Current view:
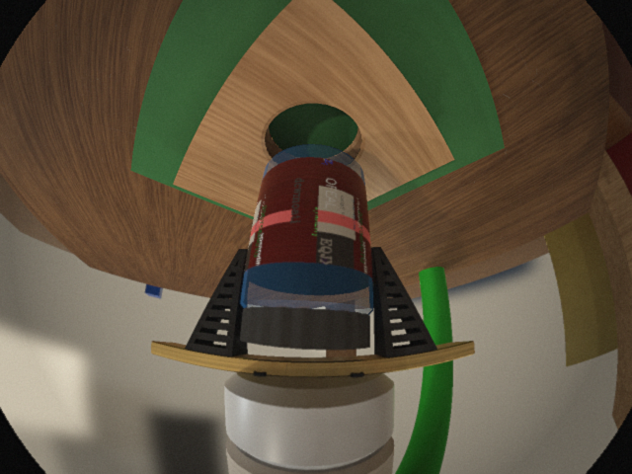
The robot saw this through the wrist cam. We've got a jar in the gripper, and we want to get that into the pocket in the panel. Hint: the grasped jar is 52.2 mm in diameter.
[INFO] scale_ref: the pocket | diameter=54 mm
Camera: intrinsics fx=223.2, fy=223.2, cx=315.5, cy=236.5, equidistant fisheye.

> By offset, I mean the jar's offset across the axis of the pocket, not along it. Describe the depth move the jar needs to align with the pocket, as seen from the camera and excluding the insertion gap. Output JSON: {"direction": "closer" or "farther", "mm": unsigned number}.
{"direction": "closer", "mm": 6.8}

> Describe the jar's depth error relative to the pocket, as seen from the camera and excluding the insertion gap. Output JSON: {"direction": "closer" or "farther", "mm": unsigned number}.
{"direction": "farther", "mm": 6.8}

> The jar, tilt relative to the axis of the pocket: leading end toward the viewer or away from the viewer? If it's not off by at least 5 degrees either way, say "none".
none
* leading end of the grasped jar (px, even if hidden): [314, 179]
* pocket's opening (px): [313, 145]
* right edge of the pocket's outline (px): [361, 147]
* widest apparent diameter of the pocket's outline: 97 px
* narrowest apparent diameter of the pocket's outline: 72 px
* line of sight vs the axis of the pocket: 41 degrees
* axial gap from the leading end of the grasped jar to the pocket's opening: 19.8 mm
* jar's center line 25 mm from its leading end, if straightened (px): [313, 221]
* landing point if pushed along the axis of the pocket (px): [314, 154]
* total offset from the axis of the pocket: 6.8 mm
